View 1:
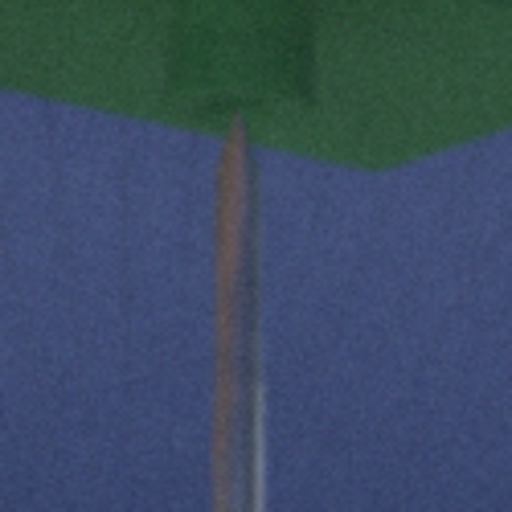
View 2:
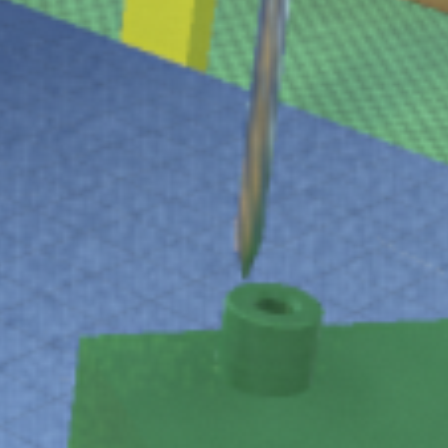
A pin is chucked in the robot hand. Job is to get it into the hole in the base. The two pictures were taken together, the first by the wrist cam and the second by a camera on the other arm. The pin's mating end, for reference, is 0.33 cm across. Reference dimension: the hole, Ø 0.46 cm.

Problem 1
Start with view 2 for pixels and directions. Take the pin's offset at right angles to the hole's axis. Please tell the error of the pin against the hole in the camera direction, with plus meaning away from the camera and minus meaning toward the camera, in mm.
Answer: +2.2 mm
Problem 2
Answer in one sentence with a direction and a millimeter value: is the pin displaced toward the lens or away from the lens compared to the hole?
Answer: It is displaced 2.2 mm away from the lens.
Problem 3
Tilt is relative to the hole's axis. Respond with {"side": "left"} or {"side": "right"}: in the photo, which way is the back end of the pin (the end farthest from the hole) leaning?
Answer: {"side": "left"}
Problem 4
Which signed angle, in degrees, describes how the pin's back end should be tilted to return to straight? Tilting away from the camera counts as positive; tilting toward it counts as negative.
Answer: -3°
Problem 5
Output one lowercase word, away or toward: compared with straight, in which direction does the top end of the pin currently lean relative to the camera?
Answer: away
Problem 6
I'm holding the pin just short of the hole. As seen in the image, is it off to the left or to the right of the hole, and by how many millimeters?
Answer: To the left, 3.8 mm
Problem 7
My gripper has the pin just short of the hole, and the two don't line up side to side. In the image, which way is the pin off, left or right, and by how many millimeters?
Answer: Left, 3.8 mm
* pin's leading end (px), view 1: (237, 110)
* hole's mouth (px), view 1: (238, 111)
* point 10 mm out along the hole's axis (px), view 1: (235, 240)
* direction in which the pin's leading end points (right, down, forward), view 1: [0.00, -0.91, 0.42]
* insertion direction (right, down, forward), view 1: [0.02, -0.93, 0.37]
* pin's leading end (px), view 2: (244, 278)
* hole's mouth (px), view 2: (275, 302)
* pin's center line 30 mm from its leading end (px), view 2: (272, 23)
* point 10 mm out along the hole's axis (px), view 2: (288, 222)
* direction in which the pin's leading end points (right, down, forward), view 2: [-0.12, 0.92, 0.38]
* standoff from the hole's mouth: 1.3 mm
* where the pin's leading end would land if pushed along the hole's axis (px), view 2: (242, 289)
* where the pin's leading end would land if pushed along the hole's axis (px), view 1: (237, 93)
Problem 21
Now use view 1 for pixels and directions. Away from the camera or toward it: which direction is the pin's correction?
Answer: Away from the camera.
